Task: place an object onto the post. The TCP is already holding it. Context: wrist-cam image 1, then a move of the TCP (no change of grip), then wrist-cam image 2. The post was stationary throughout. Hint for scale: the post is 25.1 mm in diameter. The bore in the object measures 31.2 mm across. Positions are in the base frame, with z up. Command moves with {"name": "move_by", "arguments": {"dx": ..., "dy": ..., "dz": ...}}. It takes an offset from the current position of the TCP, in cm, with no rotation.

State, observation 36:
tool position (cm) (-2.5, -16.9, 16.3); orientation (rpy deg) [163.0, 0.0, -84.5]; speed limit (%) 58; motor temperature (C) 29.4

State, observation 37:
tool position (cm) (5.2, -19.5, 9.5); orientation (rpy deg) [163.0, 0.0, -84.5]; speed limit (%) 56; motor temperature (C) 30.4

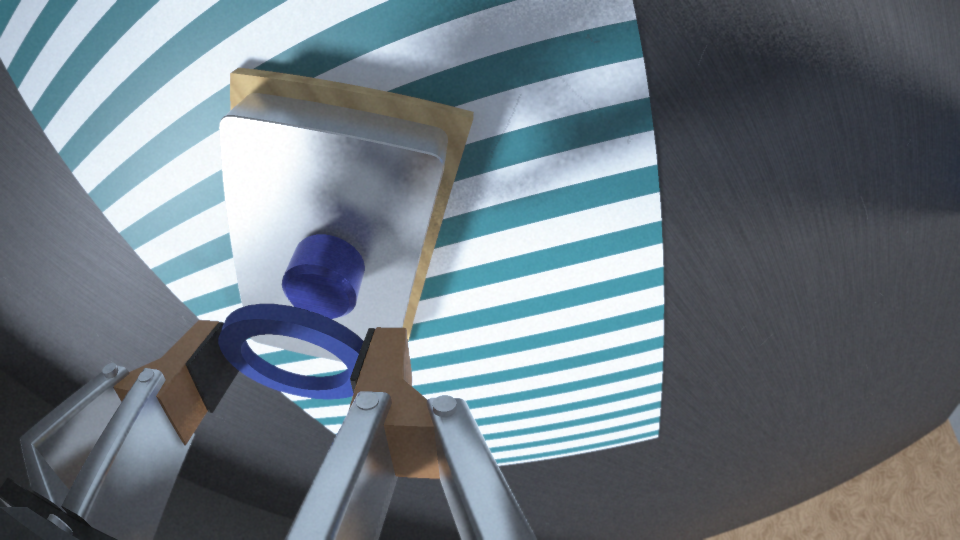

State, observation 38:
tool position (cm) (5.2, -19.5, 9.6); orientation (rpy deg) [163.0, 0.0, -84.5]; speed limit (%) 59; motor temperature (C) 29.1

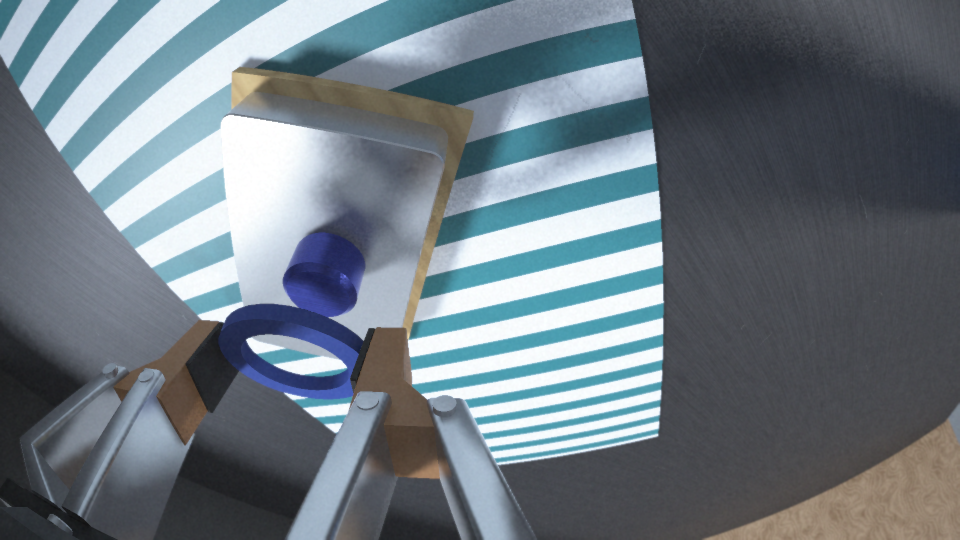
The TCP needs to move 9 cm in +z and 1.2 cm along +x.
{"name": "move_by", "arguments": {"dx": 1.2, "dy": 0.0, "dz": 9.0}}
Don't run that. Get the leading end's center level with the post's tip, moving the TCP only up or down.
{"name": "move_by", "arguments": {"dx": 0.0, "dy": 0.0, "dz": -2.2}}
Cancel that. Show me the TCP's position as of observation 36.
(-2.5, -16.9, 16.3)
